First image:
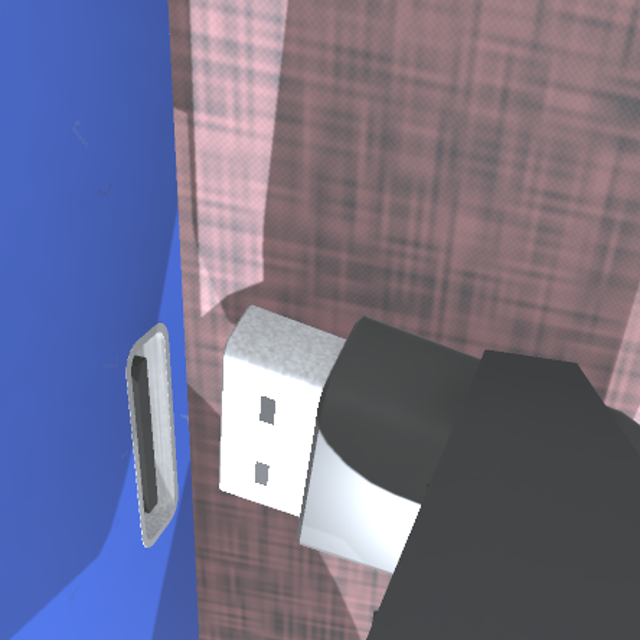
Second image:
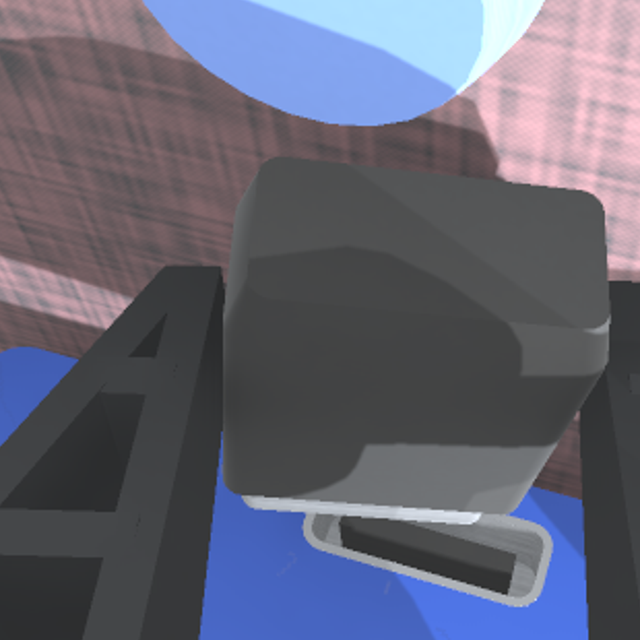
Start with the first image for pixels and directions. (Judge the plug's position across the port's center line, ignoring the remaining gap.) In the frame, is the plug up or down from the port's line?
It's up from the line in the frame.
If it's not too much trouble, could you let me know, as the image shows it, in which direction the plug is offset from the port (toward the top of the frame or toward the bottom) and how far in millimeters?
Toward the top of the frame, 6.1 mm
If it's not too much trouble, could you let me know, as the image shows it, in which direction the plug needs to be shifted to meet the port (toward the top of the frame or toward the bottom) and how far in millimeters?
Toward the bottom of the frame, 6.1 mm
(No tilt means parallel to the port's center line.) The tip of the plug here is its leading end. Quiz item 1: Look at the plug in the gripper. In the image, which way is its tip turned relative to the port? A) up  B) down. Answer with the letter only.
A
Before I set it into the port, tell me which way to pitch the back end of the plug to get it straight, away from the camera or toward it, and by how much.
Toward the camera by 5°
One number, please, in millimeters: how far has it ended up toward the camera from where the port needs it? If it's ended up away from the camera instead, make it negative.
+4.0 mm
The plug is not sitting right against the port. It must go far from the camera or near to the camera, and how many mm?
Far from the camera, by 4.0 mm.
